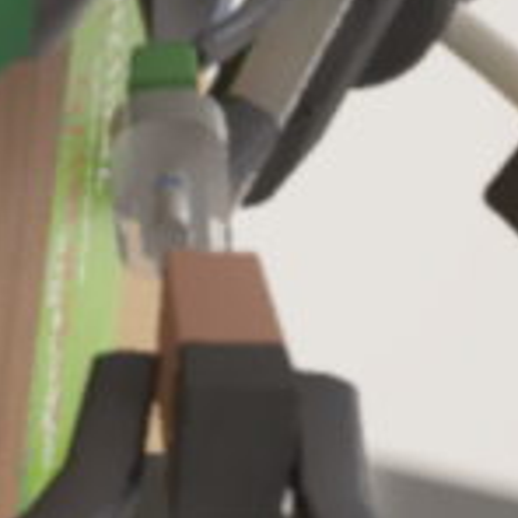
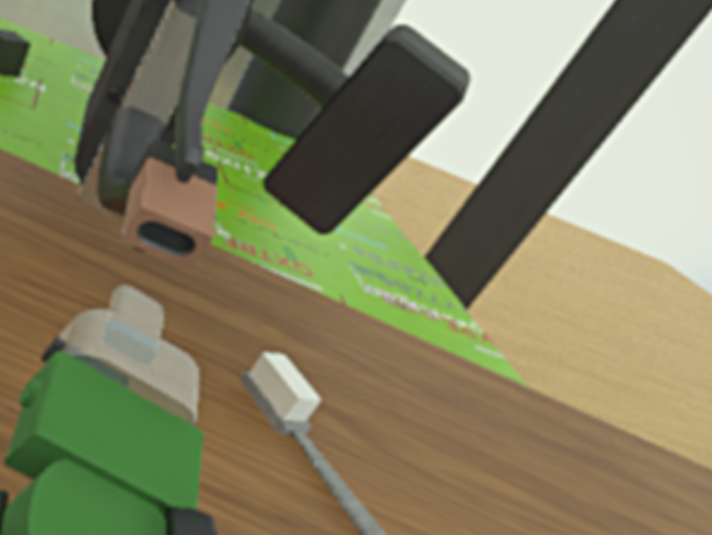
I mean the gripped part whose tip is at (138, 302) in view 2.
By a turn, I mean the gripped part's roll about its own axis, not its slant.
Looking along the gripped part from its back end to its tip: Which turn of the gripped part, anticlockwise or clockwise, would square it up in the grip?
anticlockwise
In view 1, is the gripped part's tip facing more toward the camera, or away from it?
toward
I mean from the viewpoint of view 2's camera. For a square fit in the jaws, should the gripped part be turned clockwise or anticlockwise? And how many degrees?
28° anticlockwise
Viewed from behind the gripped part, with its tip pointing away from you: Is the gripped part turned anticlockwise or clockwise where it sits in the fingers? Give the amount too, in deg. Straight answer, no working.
28° clockwise
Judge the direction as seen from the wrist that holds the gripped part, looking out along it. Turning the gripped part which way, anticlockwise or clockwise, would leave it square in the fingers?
anticlockwise
